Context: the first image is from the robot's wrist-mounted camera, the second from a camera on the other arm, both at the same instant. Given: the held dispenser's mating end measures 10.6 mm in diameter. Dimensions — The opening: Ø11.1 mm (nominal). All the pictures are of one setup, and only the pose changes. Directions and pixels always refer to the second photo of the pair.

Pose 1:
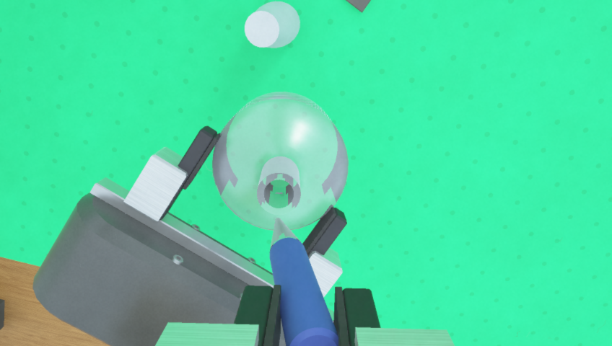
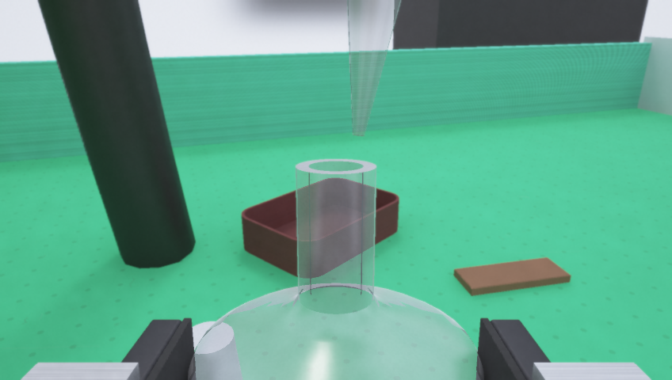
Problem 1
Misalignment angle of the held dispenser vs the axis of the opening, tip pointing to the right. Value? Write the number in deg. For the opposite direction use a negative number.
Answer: -5.9

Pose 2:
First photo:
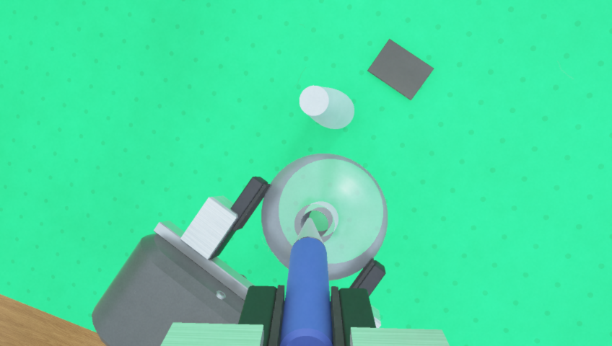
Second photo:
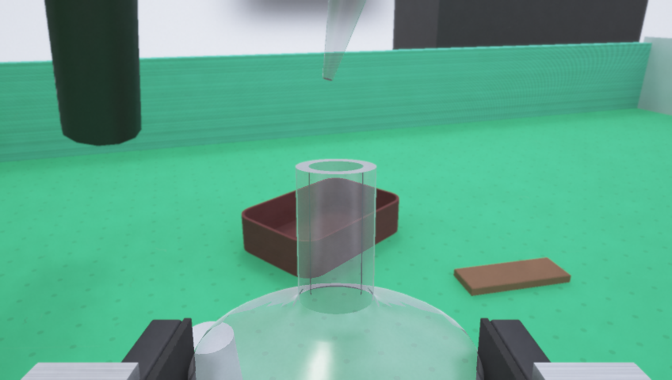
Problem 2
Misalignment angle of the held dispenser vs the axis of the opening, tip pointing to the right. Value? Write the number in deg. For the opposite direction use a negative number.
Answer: -14.1

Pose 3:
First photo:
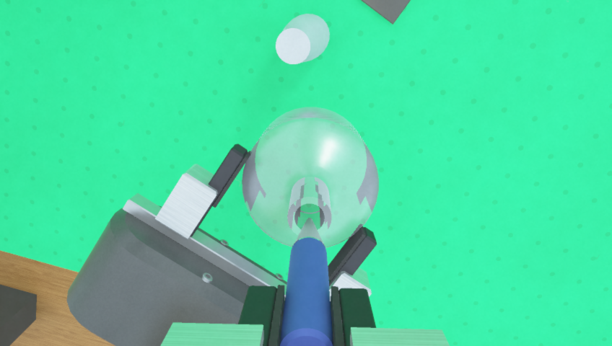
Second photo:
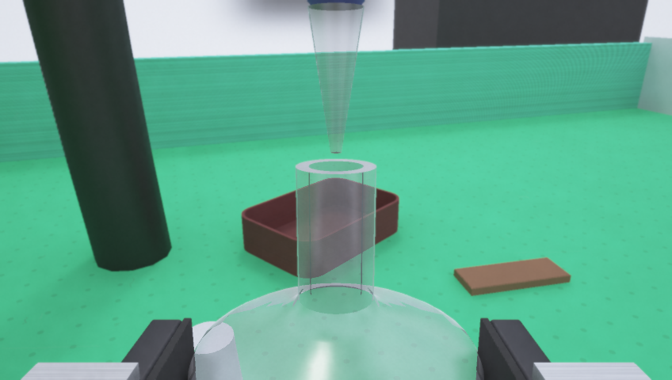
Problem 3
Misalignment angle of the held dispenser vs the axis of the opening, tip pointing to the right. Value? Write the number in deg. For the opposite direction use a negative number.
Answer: 0.0

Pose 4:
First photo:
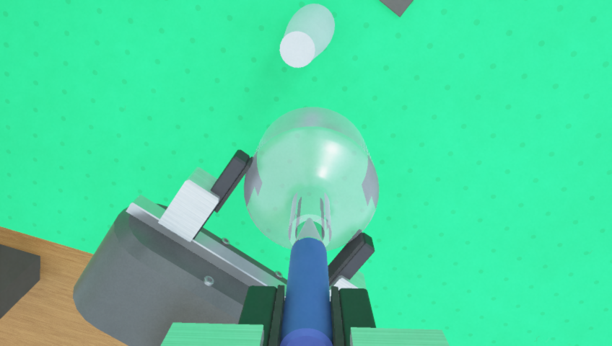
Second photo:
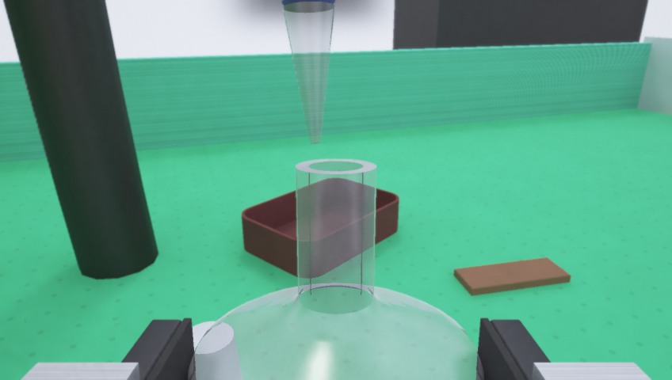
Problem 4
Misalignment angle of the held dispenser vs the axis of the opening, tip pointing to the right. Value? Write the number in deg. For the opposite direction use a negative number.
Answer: 2.3

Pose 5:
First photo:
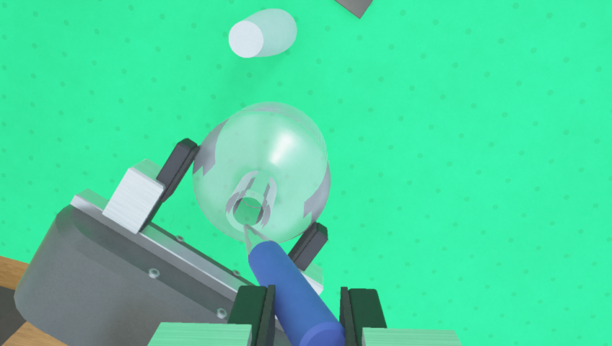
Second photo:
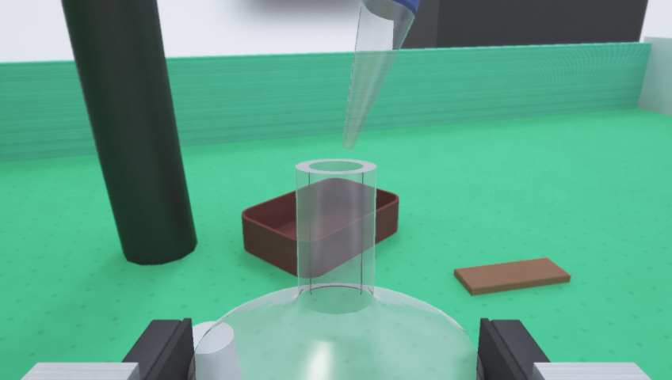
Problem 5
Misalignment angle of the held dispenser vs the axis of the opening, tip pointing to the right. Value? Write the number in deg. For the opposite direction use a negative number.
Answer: -16.1

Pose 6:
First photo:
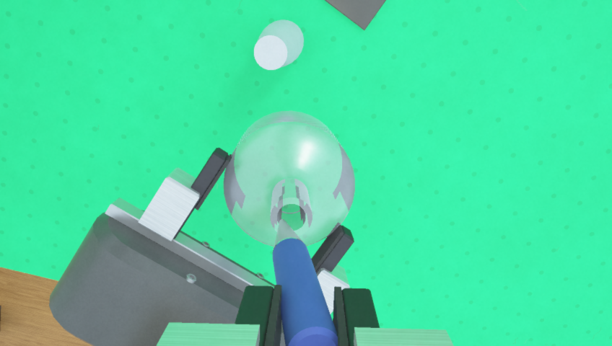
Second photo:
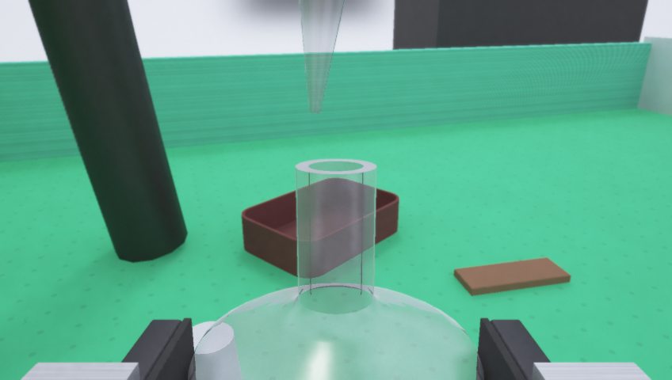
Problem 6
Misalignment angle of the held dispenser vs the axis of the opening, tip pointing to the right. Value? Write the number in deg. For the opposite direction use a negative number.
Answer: -4.1
